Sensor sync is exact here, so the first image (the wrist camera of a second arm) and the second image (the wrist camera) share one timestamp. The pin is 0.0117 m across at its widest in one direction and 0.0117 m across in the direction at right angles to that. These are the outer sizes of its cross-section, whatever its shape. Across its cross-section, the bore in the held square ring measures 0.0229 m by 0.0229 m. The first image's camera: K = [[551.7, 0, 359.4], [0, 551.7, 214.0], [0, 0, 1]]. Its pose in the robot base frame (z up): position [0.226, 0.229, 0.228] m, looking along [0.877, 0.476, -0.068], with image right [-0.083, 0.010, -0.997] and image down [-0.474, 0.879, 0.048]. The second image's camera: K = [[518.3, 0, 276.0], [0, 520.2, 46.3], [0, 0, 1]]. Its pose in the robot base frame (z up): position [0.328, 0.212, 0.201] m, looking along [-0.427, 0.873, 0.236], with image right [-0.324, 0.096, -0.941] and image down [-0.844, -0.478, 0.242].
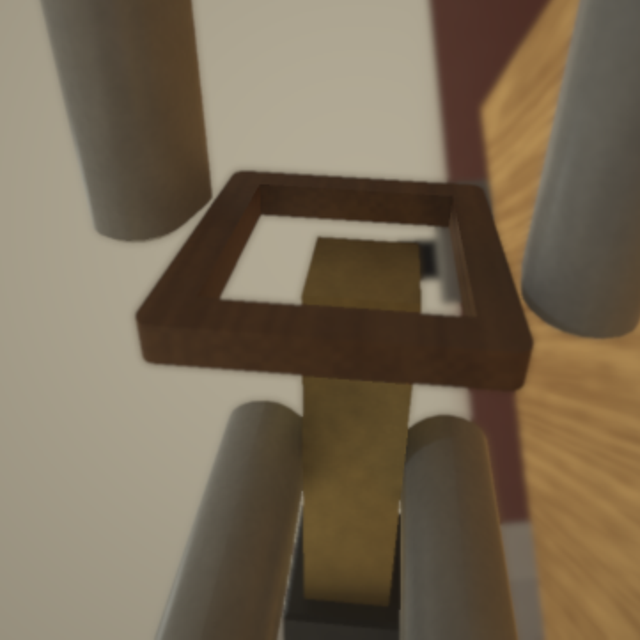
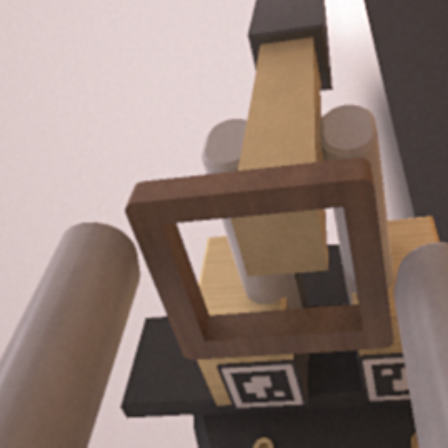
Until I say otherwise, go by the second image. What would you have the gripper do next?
It's lined up and straight, so guide it straight on.
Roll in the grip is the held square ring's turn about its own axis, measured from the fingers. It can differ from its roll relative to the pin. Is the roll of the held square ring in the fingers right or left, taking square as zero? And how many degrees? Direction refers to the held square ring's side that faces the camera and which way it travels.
left, 12°
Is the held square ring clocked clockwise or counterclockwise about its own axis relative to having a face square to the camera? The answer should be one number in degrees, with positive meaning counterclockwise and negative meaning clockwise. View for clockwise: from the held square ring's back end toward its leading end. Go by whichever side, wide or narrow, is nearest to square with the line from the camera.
14
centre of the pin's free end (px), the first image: (364, 266)
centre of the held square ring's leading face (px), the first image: (346, 273)
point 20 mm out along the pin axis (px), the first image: (374, 77)
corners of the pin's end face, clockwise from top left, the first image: (317, 235), (418, 242), (422, 303), (300, 295)
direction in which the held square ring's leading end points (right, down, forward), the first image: [-0.04, 0.89, 0.45]
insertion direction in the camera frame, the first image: [-0.04, 0.89, 0.46]
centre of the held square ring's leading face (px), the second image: (269, 255)
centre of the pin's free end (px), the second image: (280, 243)
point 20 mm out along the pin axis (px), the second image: (271, 396)
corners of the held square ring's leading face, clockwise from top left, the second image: (131, 180), (369, 154), (390, 320), (190, 333)
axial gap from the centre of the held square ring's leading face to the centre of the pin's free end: 0.2 mm
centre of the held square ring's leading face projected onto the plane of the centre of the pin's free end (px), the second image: (269, 254)
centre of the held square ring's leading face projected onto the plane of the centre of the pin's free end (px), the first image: (346, 274)
